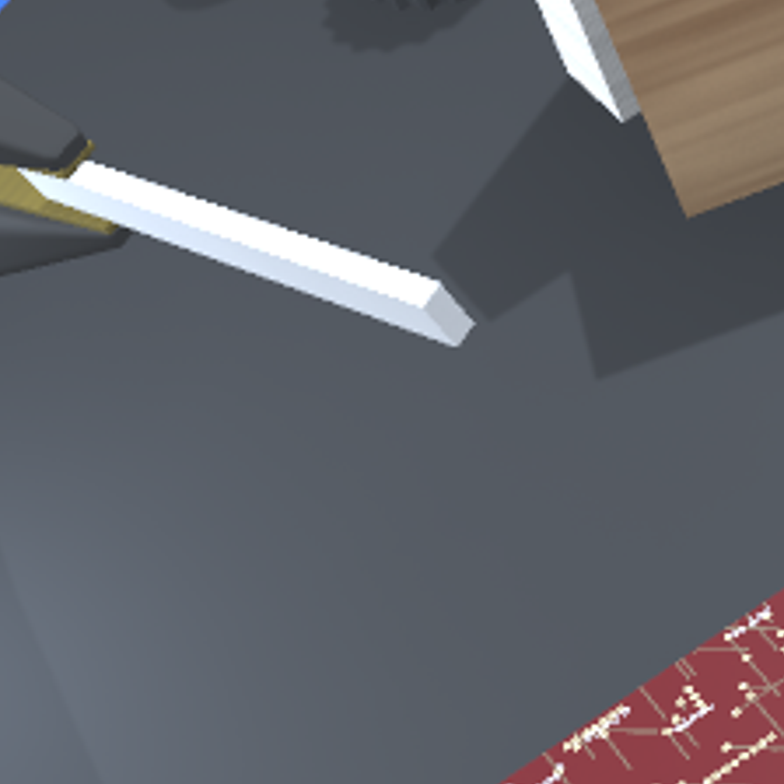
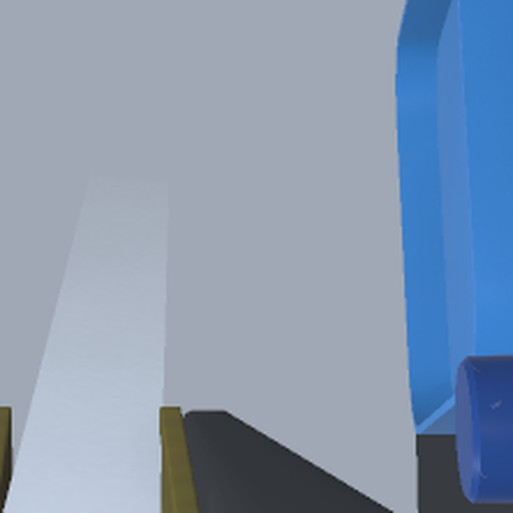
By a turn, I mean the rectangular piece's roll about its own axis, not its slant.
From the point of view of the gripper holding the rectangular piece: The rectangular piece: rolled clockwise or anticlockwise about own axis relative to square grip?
Clockwise
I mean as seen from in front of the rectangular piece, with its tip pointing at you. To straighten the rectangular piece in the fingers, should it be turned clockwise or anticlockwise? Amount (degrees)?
Clockwise, 6°
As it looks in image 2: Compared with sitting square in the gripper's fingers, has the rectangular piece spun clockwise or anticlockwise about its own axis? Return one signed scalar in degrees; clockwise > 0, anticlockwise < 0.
+6
